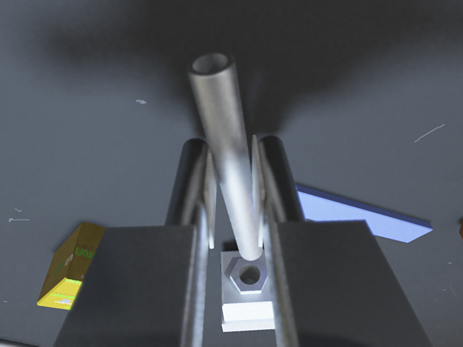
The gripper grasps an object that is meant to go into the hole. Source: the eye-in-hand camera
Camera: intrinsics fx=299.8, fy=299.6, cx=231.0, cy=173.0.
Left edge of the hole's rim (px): x=238, y=273
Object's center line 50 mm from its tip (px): x=238, y=191
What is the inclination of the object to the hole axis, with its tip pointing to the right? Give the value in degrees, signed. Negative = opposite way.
+7
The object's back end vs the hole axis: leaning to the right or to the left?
Left
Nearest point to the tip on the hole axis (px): x=250, y=249
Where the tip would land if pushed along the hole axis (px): x=249, y=274
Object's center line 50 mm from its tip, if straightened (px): x=254, y=191
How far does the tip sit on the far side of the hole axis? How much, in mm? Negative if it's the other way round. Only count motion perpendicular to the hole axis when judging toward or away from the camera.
0.0
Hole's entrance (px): x=249, y=274
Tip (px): x=250, y=249
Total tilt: 7 degrees
